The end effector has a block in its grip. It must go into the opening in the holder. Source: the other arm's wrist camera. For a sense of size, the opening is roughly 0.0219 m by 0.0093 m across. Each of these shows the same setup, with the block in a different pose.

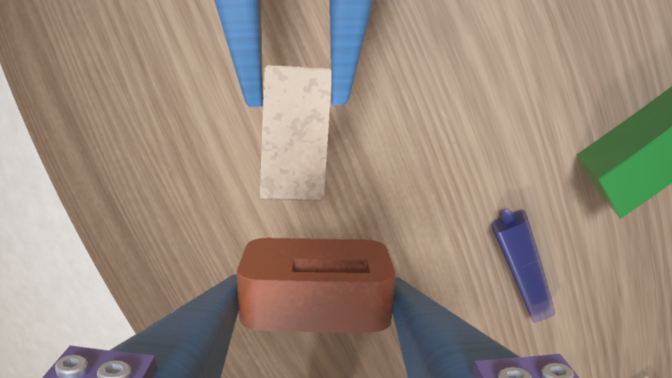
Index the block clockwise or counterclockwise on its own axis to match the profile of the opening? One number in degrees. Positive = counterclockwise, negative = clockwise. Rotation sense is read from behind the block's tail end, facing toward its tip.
-6.7

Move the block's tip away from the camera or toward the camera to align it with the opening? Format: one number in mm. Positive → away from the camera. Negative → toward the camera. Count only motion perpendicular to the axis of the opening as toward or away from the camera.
-12.7

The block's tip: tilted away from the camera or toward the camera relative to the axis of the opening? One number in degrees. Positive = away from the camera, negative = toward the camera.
+0.2

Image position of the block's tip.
[291, 197]

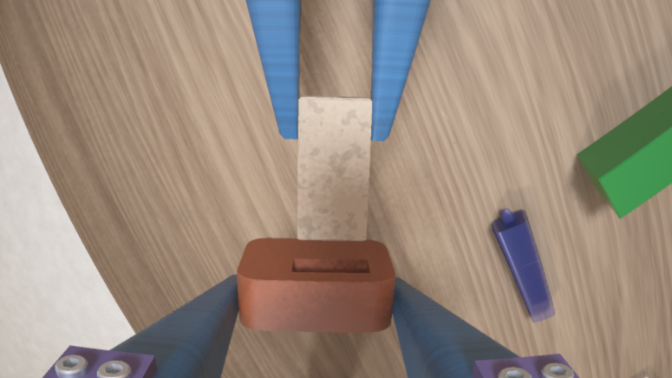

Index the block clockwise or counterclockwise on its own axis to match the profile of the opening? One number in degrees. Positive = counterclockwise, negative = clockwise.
0.0

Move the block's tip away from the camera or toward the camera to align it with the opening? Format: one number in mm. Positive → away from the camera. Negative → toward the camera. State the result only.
0.0

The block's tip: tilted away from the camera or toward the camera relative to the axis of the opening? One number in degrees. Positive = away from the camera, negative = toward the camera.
0.0

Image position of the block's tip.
[331, 237]
